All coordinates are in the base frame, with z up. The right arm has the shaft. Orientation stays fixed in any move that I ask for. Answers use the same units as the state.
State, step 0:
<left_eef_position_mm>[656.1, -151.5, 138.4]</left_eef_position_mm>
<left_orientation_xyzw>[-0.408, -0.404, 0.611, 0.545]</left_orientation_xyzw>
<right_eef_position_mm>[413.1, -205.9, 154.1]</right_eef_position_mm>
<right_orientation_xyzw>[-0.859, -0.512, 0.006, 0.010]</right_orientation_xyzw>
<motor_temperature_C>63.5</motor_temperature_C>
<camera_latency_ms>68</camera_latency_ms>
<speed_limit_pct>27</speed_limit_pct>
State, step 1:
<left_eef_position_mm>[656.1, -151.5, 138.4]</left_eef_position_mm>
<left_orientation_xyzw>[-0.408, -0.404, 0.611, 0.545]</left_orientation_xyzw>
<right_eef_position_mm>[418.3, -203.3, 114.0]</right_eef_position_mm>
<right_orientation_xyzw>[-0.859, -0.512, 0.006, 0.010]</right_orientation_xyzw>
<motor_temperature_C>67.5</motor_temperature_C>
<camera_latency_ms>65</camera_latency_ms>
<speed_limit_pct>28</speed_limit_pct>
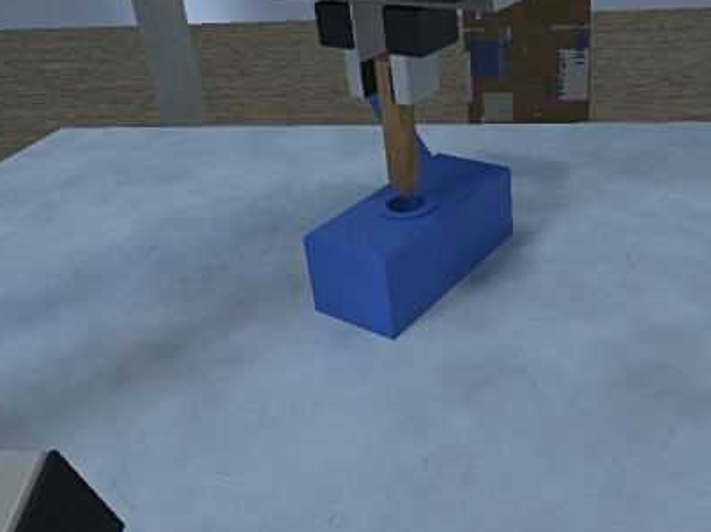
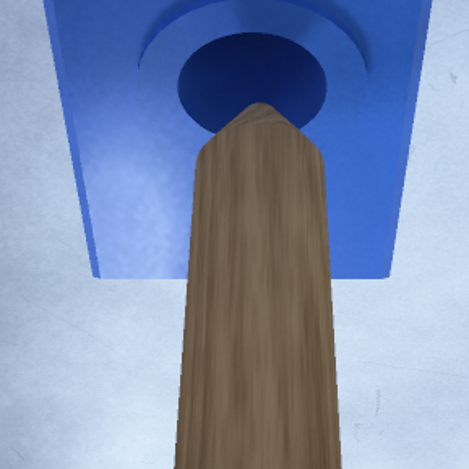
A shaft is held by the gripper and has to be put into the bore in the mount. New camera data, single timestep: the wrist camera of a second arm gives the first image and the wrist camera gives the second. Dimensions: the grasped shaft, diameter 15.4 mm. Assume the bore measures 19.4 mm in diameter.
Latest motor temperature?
67.5 C
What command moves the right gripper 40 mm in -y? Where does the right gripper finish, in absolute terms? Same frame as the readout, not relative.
[418.3, -243.3, 114.0]
